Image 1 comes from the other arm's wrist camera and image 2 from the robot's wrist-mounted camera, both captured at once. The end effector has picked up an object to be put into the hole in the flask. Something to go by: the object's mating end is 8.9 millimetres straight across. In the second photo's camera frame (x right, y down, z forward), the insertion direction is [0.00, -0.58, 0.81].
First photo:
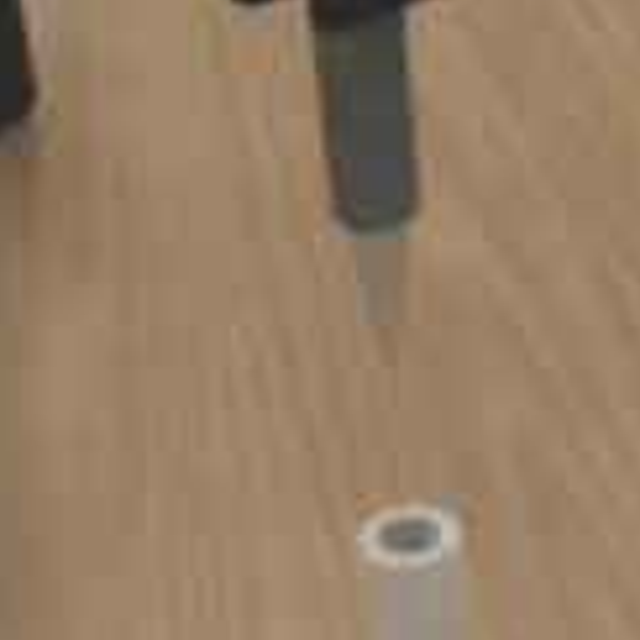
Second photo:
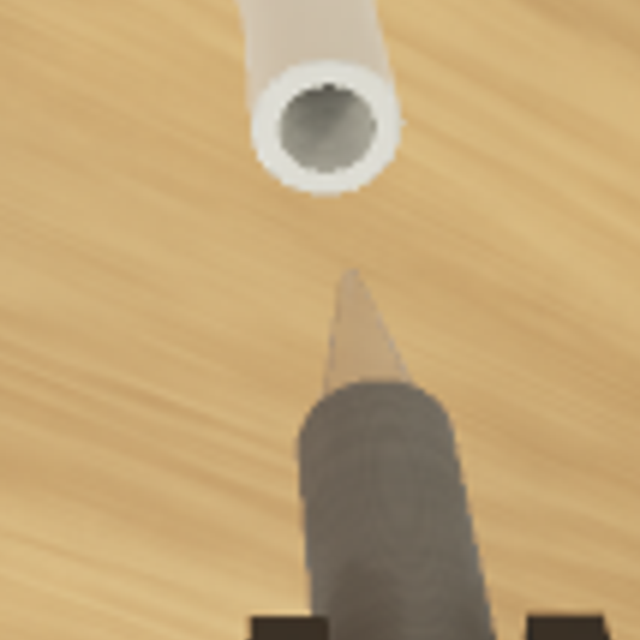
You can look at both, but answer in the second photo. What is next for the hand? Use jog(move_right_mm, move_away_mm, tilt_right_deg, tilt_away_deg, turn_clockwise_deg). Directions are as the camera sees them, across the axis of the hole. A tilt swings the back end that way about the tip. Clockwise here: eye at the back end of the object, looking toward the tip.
jog(0.0, 0.0, 0, 0, 0)

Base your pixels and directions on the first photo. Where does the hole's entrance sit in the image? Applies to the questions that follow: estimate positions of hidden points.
(409, 534)

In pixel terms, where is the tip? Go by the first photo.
(392, 367)

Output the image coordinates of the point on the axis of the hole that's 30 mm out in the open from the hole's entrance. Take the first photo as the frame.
(391, 359)

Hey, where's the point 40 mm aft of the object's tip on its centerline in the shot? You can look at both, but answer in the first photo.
(364, 86)

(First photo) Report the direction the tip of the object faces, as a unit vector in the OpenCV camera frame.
[0.13, 0.79, 0.60]

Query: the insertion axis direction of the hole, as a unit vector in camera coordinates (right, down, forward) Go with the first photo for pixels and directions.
[0.13, 0.79, 0.60]

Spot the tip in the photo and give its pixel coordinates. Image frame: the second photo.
(350, 277)

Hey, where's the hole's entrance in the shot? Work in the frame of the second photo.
(327, 129)

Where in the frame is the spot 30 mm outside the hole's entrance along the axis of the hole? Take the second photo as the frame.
(351, 285)

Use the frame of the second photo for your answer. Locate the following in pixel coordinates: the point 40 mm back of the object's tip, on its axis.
(396, 592)

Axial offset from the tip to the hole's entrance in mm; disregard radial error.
28.6 mm

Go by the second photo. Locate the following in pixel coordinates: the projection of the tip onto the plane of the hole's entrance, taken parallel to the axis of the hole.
(327, 129)

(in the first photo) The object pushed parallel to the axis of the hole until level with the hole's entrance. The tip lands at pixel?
(409, 534)
